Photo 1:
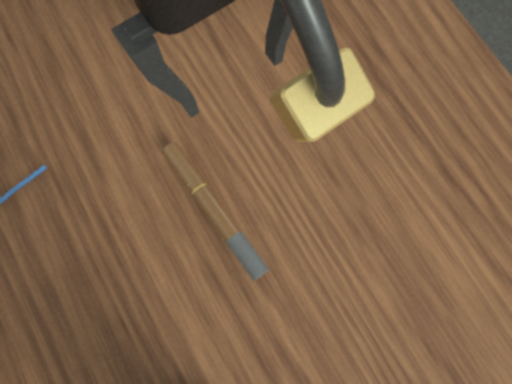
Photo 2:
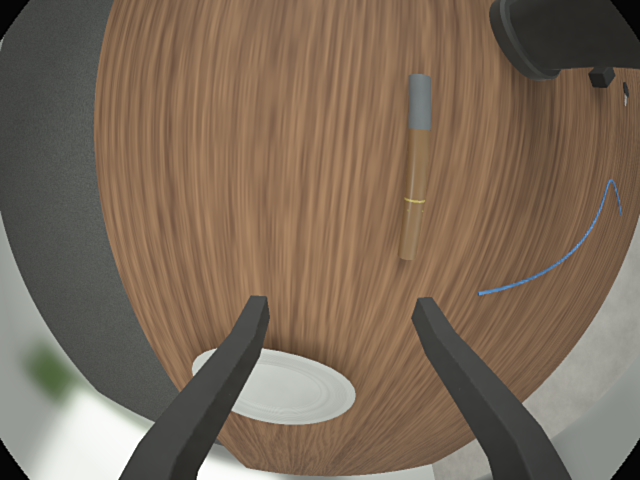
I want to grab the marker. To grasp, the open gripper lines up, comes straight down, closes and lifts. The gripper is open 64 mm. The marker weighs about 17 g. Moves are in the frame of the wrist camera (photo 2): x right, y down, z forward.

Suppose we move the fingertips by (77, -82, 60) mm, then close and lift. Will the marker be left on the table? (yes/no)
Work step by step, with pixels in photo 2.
Open fingertips: (397, 166) and (469, 175)
Their height above the table: 7 mm
Way in: clear.
The fingers overlap it by 10 mm from their tips.
Width at the pads: 15 mm
Once gripped, the pads press on it head-on.
Weight: about 17 g
Center of mass: (417, 169), 1 mm horizontally from the middle of where it's gripped
The pads can hold that.
Answer: no

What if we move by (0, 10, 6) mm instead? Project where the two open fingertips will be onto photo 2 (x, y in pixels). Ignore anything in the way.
(272, 324) and (408, 324)

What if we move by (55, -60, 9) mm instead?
(388, 175) and (492, 187)

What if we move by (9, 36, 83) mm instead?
(303, 321) and (382, 322)

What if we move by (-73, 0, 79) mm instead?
(204, 275) and (279, 280)

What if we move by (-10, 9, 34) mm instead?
(264, 305) and (374, 308)

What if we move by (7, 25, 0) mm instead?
(286, 360) and (422, 356)

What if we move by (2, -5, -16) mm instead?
(264, 305) and (434, 305)

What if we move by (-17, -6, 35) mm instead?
(252, 279) and (363, 282)
